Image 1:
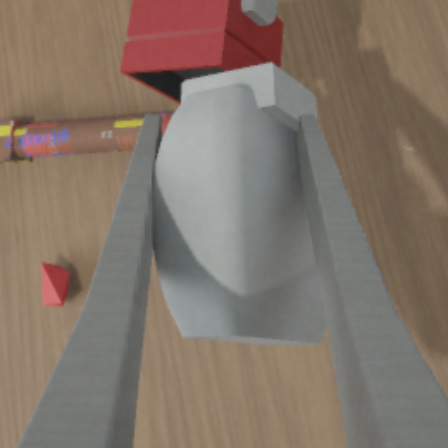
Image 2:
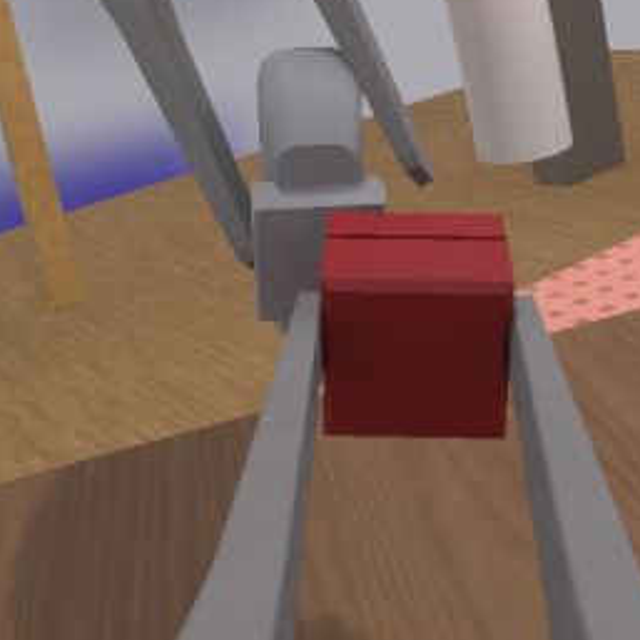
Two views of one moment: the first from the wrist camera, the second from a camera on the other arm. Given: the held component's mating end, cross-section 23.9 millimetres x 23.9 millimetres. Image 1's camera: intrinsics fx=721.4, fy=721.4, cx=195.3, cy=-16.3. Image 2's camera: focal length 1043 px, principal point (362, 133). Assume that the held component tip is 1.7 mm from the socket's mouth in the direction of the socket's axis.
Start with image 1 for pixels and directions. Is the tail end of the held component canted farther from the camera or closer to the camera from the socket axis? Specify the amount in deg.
Closer, 4°
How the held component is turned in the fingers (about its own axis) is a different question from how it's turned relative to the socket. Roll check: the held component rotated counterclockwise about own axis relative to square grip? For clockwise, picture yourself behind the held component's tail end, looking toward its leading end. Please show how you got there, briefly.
Across its leading end, its midline runs from (209, 94) to (292, 78)
Square in the fingers, that would run from (202, 86) to (296, 86)
So it's rolled about 30° counterclockwise
So: Yes
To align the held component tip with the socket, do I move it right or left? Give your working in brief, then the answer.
Leading end at (249, 86), socket at (199, 87)
Gap along the axis ≈ 1.7 mm
Pushed straight in, it lands at (250, 79)
Its miss has a component of 49.4 px right
Scale that way ≈ 4.0 px/mm
Offset = 49.4 / 4.0 = 12.4 mm
So: Left
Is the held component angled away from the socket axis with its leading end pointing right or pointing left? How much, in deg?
Left, 7°
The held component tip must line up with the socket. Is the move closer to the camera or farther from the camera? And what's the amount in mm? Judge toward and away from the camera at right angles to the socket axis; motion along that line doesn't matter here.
Farther, 11.8 mm
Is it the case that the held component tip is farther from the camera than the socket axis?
No
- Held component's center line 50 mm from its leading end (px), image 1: (255, 313)
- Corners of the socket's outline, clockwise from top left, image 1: (127, 73), (218, 67), (270, 101), (184, 104)
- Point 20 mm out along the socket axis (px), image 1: (189, 165)
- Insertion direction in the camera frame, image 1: [0.13, -0.90, 0.41]
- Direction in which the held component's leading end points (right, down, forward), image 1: [0.01, -0.88, 0.48]
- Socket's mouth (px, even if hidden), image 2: (414, 287)
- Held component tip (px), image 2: (321, 263)
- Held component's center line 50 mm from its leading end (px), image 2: (307, 153)
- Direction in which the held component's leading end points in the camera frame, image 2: [0.10, 0.38, -0.92]
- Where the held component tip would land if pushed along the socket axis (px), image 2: (320, 268)
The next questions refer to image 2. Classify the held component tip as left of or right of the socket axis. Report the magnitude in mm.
Left, 16.9 mm
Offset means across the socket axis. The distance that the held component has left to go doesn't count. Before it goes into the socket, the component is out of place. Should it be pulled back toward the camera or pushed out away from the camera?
Pushed out
